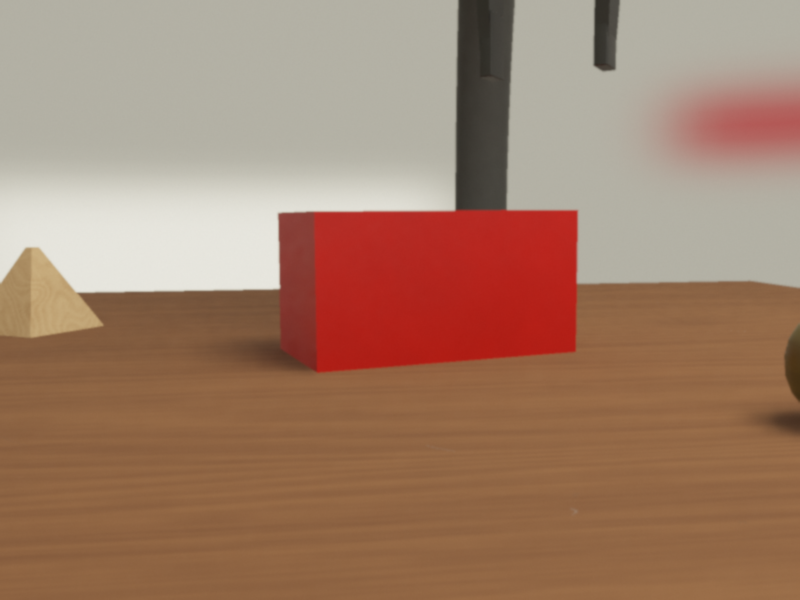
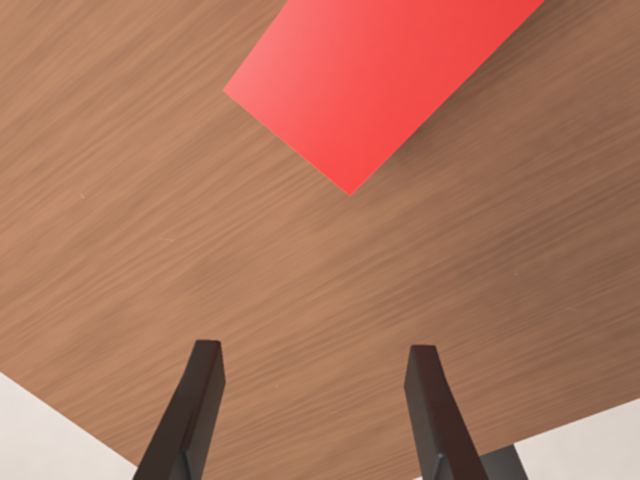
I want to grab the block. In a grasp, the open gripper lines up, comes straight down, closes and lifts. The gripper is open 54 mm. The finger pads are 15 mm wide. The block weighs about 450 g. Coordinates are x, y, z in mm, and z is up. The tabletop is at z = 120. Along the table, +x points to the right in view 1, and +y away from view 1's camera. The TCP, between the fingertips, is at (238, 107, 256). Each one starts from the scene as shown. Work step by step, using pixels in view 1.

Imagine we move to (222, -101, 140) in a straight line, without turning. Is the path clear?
Path of the gripper's tip: (546, 73) to (619, 363)
Height above the table: 136 mm to 20 mm
Nothing is in the way.
Answer: Yes.

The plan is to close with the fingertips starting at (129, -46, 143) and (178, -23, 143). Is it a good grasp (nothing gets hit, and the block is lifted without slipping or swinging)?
Open fingertips: (311, 328) and (446, 318)
Their height above the table: 23 mm
Way in: clear.
Between the pads: nothing. They close 22 mm to the side of it.
Answer: No.
